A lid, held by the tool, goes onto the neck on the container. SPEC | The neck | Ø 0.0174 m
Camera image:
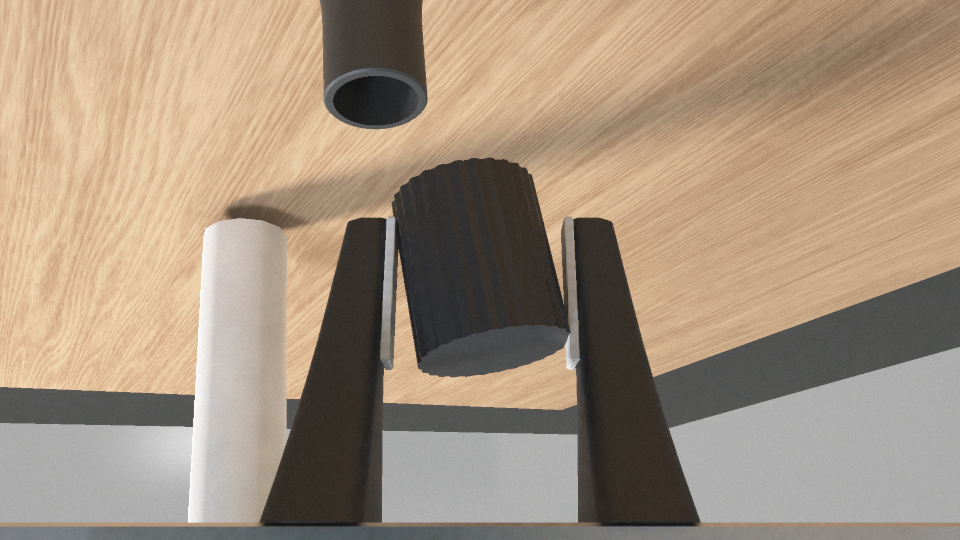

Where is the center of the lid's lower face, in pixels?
[463, 196]
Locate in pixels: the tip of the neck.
[376, 101]
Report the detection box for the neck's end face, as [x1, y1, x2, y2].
[323, 69, 427, 130]
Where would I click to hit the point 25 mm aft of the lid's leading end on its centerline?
[493, 343]
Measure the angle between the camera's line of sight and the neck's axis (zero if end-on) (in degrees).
55°
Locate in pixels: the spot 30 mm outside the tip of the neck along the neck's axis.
[383, 266]
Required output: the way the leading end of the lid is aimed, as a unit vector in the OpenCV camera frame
[-0.19, -0.91, 0.38]
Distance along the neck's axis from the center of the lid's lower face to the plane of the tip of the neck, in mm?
18.7 mm
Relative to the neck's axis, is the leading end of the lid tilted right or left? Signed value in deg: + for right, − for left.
-6
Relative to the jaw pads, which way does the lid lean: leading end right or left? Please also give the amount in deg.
left, 11°
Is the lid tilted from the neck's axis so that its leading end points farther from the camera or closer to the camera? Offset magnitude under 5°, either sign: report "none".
none
